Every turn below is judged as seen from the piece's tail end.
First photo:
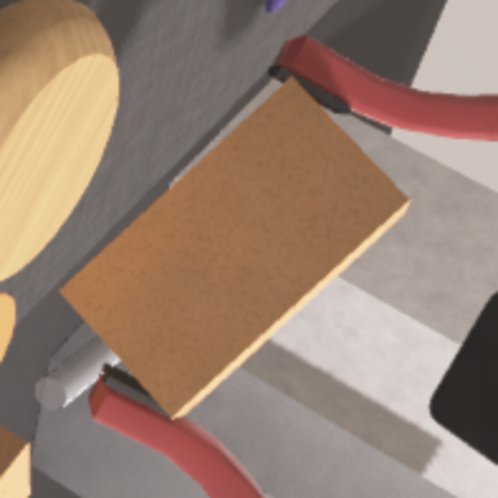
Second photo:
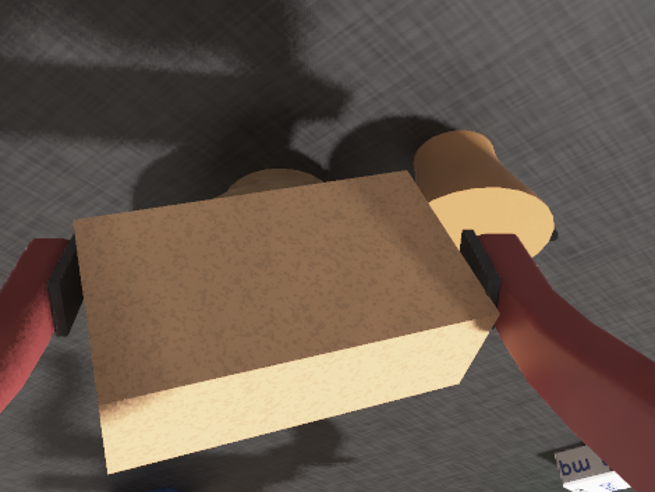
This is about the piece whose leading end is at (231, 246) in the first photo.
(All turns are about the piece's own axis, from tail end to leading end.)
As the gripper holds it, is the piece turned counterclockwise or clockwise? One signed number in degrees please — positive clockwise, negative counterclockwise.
-17.3
